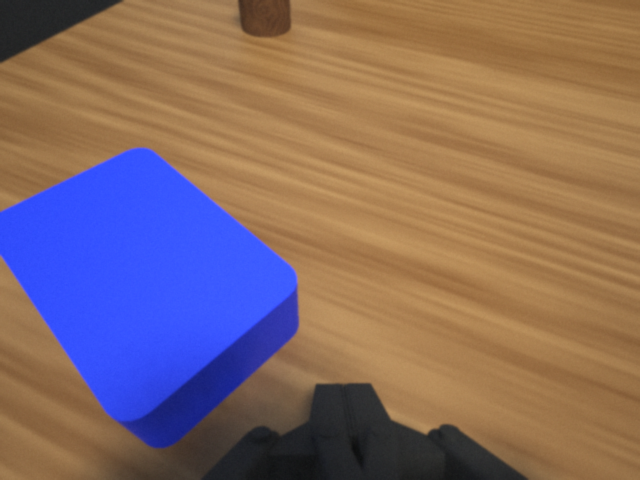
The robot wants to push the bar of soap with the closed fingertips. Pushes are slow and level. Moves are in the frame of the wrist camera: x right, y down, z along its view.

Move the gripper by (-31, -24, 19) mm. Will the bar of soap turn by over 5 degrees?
Yes
